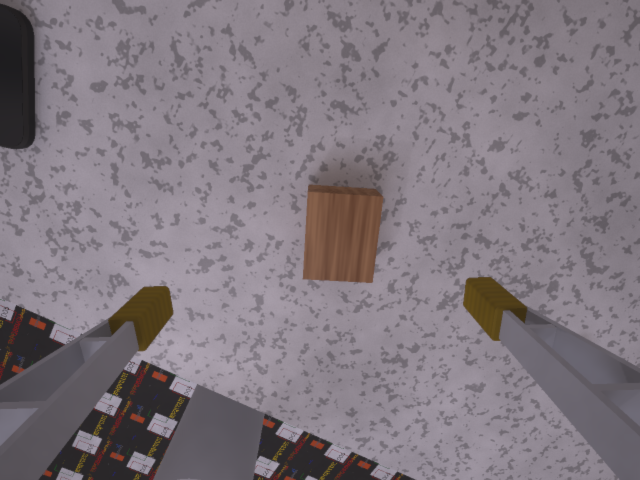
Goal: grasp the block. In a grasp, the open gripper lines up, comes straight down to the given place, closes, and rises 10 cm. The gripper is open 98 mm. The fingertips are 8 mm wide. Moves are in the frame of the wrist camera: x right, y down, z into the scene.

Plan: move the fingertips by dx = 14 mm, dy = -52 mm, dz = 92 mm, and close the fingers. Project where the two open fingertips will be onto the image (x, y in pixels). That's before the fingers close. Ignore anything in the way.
(262, 188) and (423, 183)

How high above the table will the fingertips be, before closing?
18 mm

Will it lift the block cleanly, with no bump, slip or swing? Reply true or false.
false
